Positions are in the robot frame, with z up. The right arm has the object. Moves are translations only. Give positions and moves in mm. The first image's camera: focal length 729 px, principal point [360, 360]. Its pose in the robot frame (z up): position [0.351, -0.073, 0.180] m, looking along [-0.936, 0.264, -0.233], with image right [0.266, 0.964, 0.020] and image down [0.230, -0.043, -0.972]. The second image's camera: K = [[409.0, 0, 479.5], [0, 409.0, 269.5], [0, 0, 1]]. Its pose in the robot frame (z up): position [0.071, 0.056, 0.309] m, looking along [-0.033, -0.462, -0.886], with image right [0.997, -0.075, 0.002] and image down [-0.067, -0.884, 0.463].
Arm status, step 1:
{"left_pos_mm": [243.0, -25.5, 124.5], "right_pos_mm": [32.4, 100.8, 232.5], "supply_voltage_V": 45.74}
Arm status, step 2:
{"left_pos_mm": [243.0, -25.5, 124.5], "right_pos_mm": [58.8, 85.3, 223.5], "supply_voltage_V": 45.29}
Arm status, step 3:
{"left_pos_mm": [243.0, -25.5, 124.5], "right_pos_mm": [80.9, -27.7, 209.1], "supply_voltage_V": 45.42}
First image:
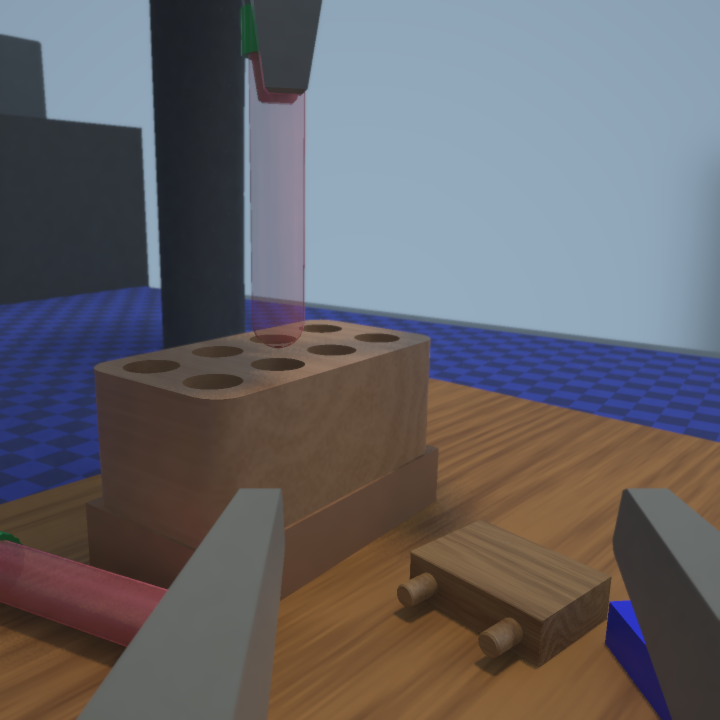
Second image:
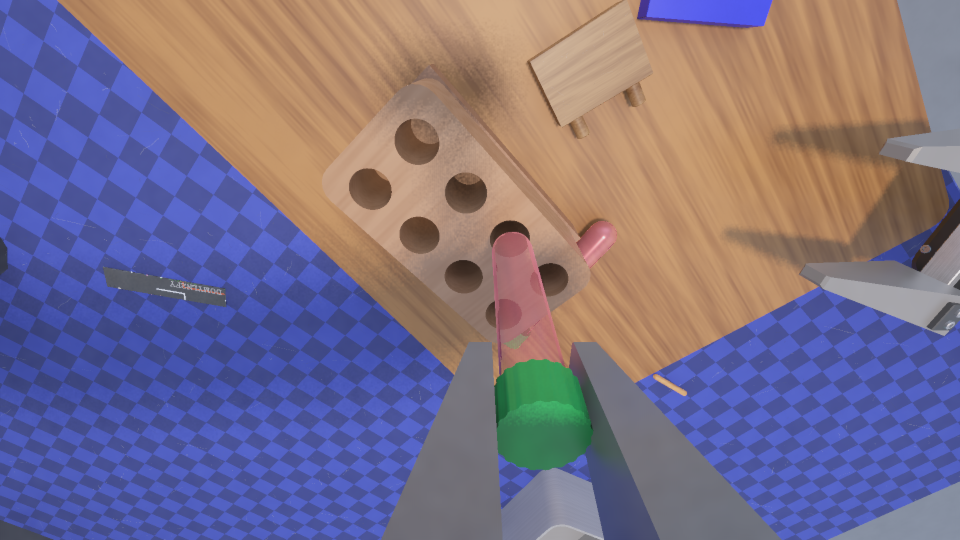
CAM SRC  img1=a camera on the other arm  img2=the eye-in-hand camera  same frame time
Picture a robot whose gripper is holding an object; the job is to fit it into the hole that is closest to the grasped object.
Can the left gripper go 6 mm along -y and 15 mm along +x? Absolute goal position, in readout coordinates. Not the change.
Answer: [258.0, -31.5, 124.5]
